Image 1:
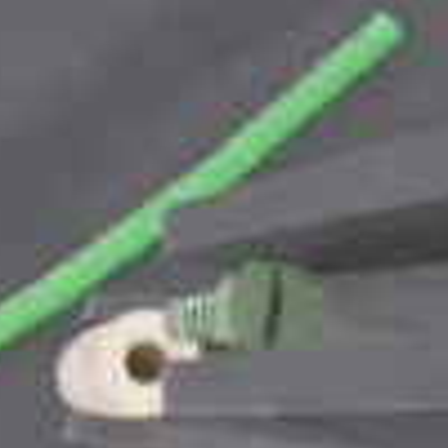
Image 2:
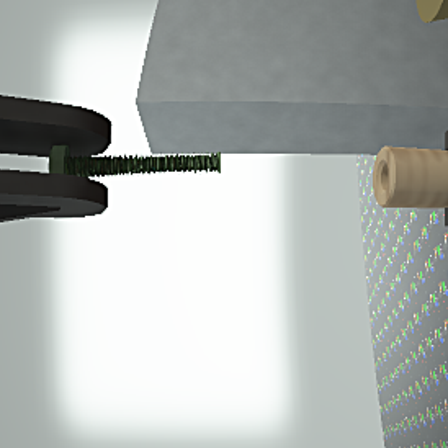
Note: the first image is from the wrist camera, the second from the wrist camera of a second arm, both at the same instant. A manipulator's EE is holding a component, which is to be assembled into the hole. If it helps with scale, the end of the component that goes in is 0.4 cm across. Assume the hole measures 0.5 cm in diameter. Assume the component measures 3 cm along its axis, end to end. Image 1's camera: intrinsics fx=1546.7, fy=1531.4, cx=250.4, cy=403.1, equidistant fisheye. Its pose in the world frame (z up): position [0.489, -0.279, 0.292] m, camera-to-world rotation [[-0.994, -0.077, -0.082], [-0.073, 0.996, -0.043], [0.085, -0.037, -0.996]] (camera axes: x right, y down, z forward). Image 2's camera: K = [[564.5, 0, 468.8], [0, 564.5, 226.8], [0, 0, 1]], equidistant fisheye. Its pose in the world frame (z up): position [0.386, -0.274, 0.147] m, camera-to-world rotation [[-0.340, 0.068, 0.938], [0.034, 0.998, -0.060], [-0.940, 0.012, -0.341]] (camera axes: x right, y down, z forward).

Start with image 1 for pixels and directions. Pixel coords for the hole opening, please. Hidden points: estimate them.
(147,363)

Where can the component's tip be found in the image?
(182,321)

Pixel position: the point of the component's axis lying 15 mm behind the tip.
(223,316)

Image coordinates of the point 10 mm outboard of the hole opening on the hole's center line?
(165,358)

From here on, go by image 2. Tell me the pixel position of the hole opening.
(382,176)

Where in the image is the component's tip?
(220,162)

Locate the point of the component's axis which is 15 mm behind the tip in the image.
(135,165)

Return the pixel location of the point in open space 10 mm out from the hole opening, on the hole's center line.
(329,174)

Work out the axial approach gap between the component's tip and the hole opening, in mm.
29.3

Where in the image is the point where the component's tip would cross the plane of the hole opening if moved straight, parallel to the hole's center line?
(377,168)

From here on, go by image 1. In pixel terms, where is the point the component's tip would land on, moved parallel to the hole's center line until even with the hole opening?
(125,342)

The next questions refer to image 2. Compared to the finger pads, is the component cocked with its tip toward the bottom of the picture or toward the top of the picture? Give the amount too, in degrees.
3° up

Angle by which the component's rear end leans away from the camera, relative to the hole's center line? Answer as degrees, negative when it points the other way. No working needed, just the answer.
-1

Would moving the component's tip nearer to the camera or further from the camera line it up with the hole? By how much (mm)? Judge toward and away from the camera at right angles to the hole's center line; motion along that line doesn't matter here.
2.9 mm nearer

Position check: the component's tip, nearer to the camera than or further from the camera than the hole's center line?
Further

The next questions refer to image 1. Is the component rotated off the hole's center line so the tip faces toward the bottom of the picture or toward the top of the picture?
Up
